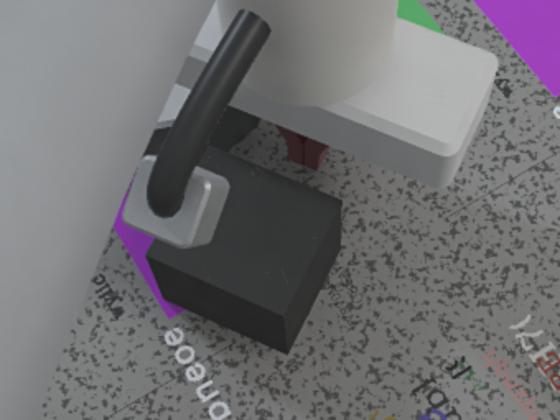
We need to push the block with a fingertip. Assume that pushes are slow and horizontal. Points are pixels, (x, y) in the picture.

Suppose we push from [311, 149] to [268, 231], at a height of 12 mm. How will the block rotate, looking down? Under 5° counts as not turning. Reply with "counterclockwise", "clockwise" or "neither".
neither
